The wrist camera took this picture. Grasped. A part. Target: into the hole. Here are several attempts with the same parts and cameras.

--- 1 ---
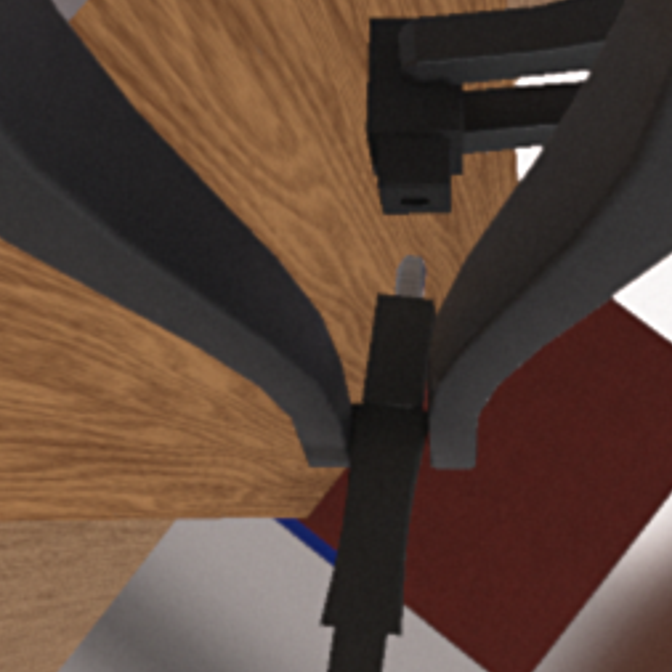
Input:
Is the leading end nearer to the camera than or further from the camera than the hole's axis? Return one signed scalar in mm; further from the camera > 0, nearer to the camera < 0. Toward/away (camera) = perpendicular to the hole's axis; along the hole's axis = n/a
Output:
-3.0

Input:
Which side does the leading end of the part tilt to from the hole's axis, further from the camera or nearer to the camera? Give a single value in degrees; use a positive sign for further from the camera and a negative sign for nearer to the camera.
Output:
-9
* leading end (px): (413, 256)
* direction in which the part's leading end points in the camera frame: [0.13, -0.97, 0.20]

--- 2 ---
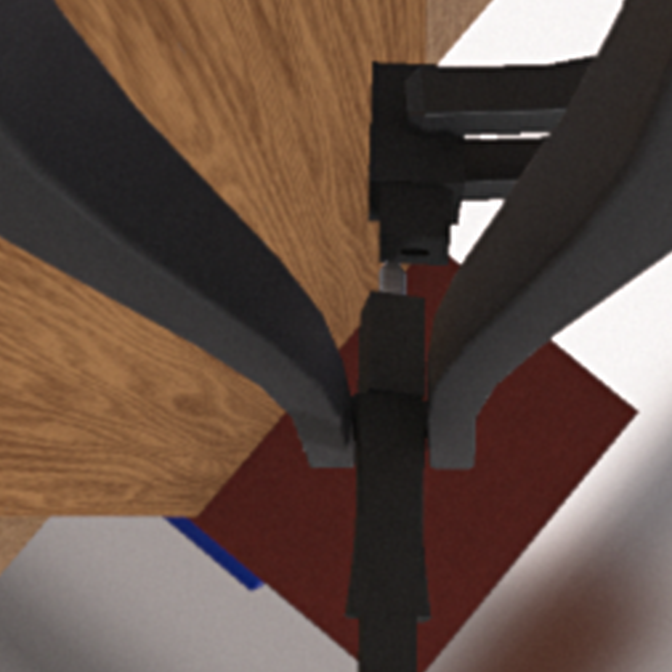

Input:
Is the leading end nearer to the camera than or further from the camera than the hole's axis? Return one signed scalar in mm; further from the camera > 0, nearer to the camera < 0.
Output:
1.0

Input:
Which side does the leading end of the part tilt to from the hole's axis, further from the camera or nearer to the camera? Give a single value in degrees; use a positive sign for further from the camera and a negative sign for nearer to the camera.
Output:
2
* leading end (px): (392, 263)
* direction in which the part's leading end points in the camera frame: [-0.01, -0.92, 0.39]

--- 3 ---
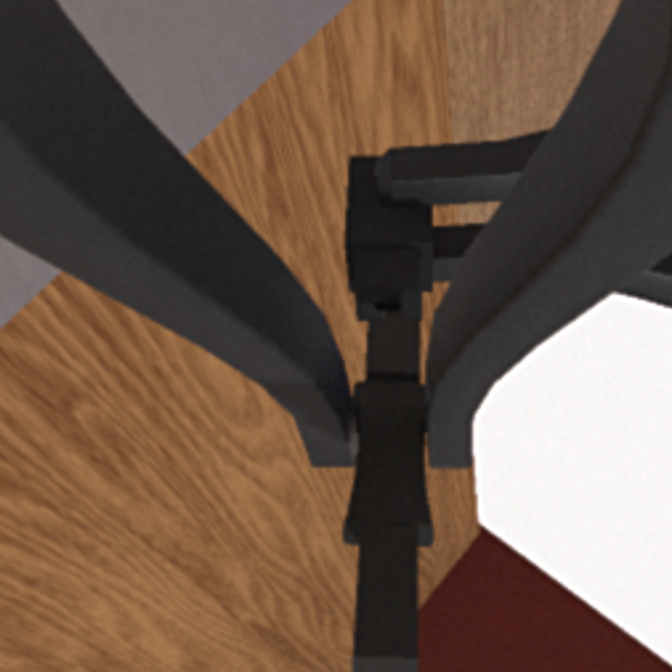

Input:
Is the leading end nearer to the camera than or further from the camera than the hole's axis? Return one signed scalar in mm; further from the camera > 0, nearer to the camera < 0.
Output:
0.8

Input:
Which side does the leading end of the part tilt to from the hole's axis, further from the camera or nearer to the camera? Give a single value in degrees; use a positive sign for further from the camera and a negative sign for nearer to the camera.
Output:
18
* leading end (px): (394, 313)
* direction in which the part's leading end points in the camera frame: [-0.02, -0.60, 0.80]

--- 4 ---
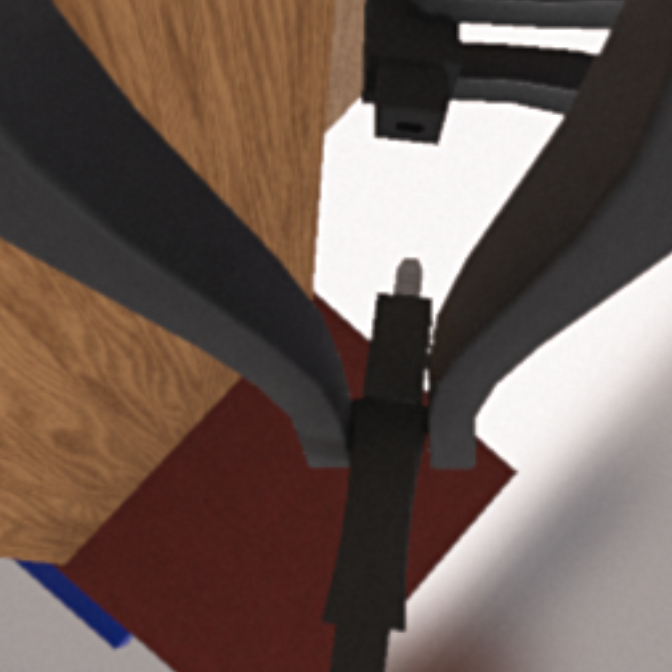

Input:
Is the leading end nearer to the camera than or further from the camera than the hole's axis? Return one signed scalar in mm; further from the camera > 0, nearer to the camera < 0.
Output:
-0.9

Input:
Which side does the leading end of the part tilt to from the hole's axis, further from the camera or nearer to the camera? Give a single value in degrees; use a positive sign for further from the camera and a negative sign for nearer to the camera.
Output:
-9
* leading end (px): (411, 258)
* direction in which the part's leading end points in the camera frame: [0.11, -0.96, 0.27]

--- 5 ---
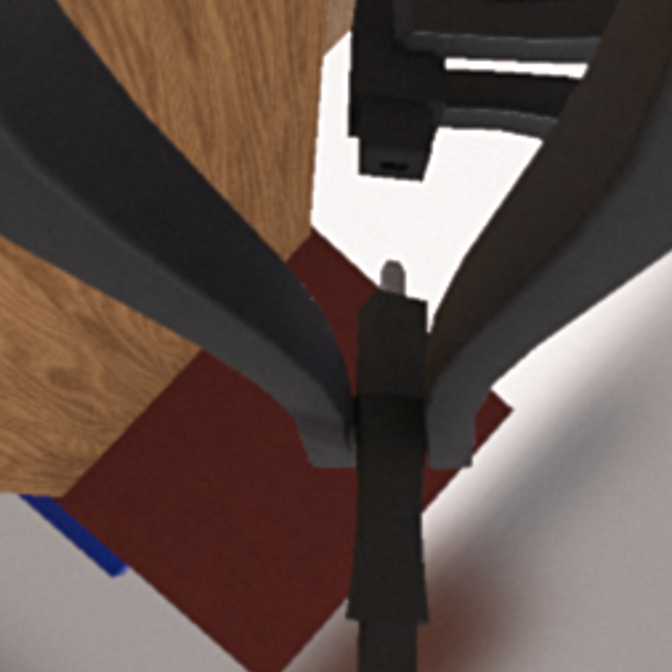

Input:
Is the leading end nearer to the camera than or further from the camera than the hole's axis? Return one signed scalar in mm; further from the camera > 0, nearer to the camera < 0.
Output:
-1.1

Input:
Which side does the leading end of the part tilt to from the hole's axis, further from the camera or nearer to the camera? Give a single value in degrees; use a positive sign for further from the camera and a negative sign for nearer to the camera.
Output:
0
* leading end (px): (393, 261)
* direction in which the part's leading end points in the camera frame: [0.00, -0.94, 0.35]

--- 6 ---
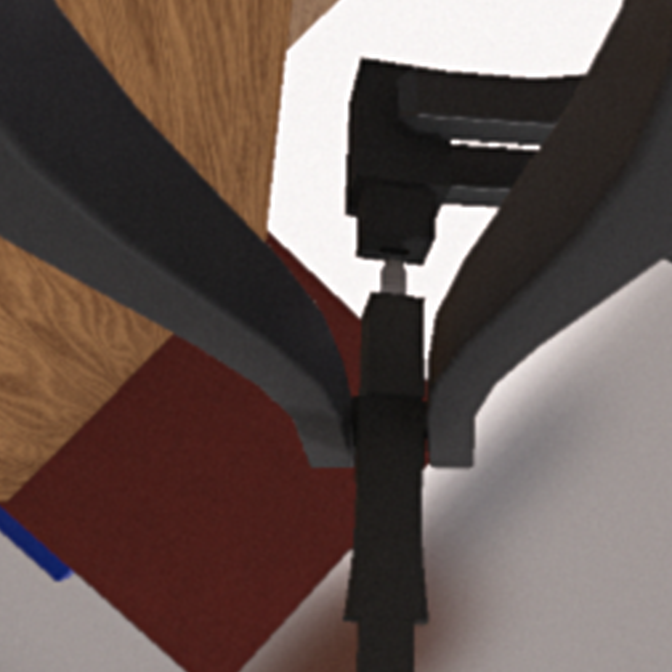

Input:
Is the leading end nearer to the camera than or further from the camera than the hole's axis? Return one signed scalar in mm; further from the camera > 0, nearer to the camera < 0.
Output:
0.1

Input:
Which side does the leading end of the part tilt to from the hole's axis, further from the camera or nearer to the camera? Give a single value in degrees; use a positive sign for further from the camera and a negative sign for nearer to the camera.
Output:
0
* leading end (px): (394, 261)
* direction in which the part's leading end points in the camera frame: [0.00, -0.94, 0.35]

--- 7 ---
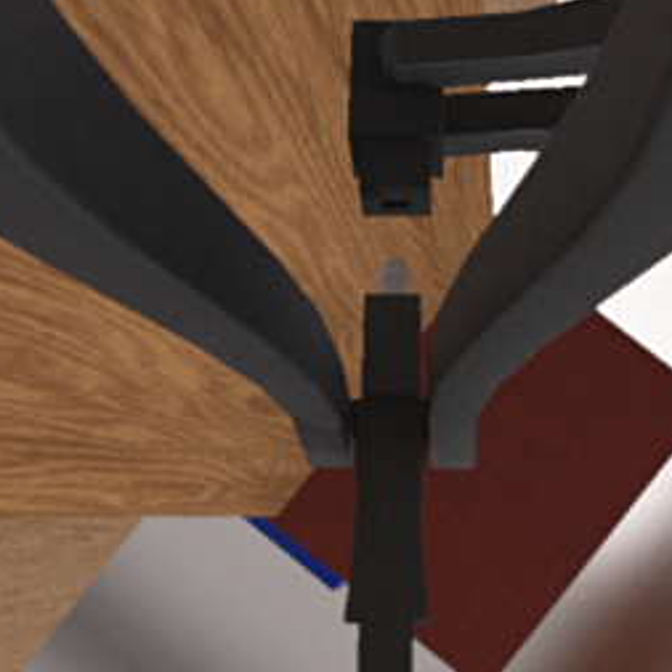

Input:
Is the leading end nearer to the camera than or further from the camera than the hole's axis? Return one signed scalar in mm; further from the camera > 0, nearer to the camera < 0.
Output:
0.0

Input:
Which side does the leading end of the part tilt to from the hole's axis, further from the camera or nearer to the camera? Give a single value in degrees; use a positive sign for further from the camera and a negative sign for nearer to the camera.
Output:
0
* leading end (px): (394, 261)
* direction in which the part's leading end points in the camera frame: [0.00, -0.94, 0.35]

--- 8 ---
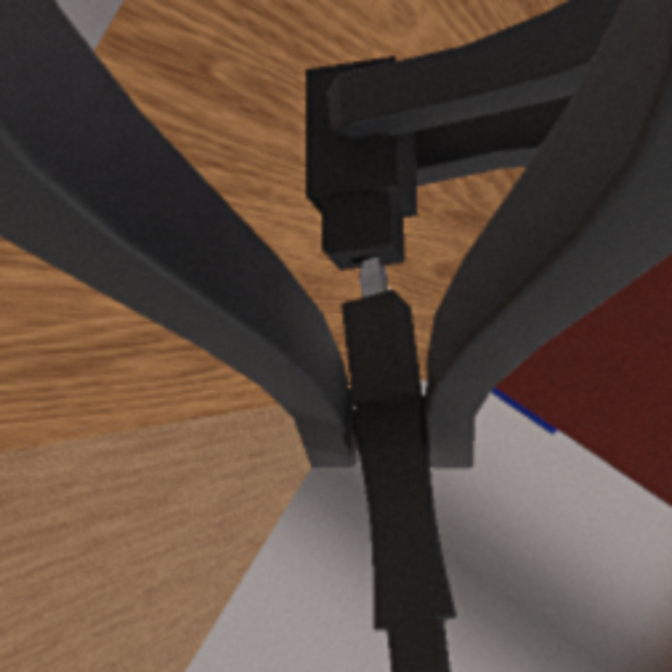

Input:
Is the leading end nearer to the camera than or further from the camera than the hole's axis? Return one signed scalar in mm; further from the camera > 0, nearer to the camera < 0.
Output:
-3.8

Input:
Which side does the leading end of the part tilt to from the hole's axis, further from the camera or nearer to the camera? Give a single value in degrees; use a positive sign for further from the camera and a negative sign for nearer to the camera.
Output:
6
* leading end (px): (371, 260)
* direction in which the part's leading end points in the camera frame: [-0.13, -0.94, 0.30]
